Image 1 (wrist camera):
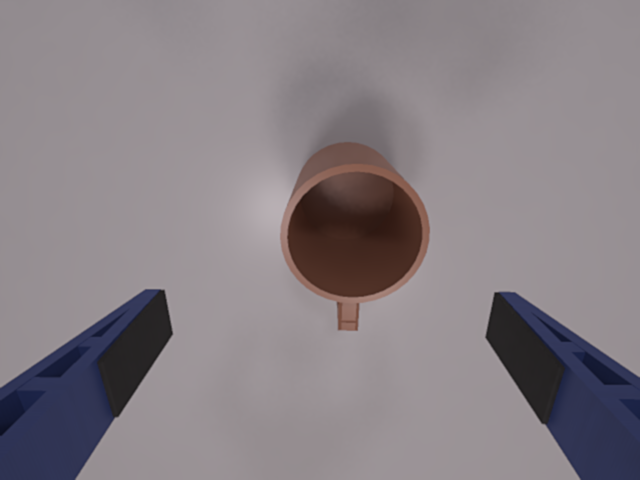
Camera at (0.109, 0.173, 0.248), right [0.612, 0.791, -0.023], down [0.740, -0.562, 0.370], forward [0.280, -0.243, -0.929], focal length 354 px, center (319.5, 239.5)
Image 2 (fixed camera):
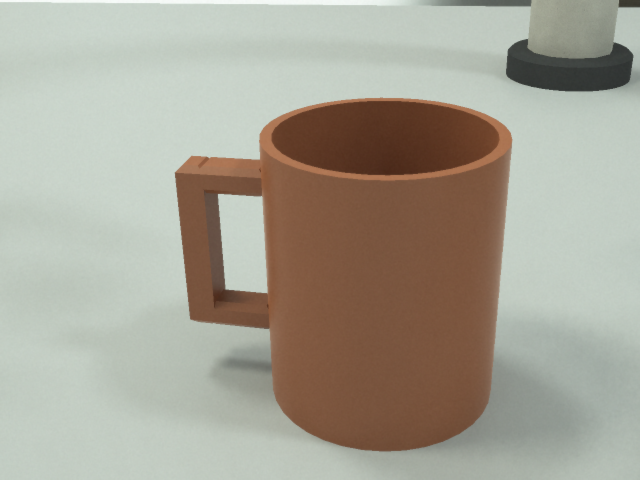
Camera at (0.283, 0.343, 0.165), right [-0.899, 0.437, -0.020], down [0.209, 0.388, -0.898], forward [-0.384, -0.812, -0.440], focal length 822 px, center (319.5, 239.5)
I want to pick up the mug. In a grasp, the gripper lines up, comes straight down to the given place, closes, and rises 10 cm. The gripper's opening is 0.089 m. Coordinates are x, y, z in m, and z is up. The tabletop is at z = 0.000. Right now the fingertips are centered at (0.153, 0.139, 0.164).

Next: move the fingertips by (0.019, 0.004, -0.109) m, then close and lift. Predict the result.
It's held firmly, and lifts cleanly.

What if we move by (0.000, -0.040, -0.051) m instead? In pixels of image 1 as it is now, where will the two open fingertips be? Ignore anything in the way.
(155, 293) and (357, 295)

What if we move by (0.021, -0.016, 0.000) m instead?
(182, 385) and (472, 389)

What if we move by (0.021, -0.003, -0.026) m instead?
(233, 314) and (477, 317)

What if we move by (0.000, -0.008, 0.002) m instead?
(147, 330) and (467, 334)

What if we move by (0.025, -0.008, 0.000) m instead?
(211, 379) and (505, 383)

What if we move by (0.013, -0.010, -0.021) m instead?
(203, 318) and (456, 320)

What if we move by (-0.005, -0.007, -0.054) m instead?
(201, 241) and (412, 242)

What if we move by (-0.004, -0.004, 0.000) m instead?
(150, 308) and (470, 311)
